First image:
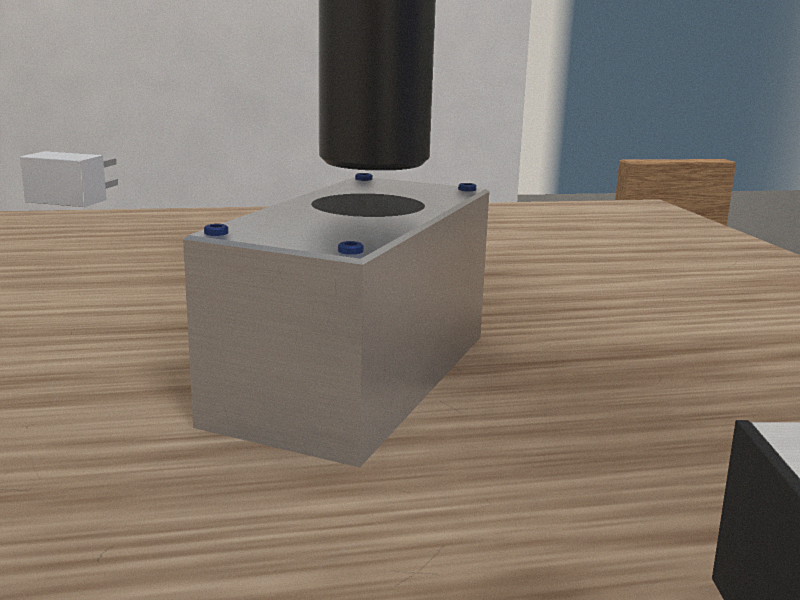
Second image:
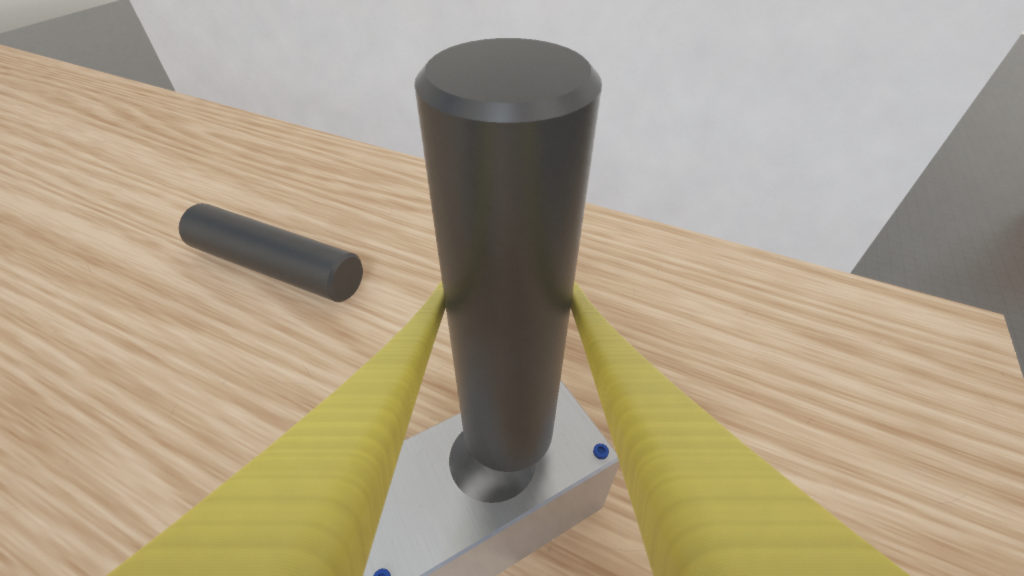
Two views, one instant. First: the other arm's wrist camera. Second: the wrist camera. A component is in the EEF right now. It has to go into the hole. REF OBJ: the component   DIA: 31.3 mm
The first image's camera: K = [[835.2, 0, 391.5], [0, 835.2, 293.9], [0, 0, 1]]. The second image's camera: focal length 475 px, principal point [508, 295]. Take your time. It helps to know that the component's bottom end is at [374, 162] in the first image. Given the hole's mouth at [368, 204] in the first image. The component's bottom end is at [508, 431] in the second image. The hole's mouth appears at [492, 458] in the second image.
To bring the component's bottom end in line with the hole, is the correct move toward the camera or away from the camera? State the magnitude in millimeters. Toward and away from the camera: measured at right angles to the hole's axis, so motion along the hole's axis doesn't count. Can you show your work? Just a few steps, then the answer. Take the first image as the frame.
The first image: lower end at [374, 162], hole at [368, 204]
The second image: lower end at [508, 431], hole at [492, 458]
Let g be the gap along the axis, d the offset away from the first image's camera, and s the offset to the right in the first image
s ≈ 1.5 mm
In the first image it looks 11.8 mm out along the axis: 0.98 g + 0.2 d = 11.8
In the second image it looks 5.9 mm across the axis (right is positive): 0.65 d + 0.76 s = 5.9
Solving: g = 10.5 mm, d = 7.3 mm
Final answer: toward, 7.3 mm
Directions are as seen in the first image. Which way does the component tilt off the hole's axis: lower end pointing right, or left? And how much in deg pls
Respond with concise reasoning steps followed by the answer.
Lower end at [374, 162]
30 mm back along its center line: [376, 52]
If it were straight, that would be at [376, 52]
The difference has a component of 0.0 px left
At about 3.68 px/mm, that's 0.0 / 3.68 = 0.0 mm
Its rear end leans asin(0.0 / 30) = 0° that way
Final answer: 0 degrees
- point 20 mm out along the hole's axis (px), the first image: [369, 131]
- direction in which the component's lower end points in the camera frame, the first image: [-0.02, 0.95, 0.31]
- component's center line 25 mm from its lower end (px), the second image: [508, 392]
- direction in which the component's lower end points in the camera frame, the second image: [0.00, 0.69, 0.72]
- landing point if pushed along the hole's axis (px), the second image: [508, 445]
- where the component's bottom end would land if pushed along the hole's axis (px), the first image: [373, 199]
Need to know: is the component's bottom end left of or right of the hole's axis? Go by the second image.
right
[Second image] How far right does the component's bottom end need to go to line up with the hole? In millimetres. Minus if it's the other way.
-5.7
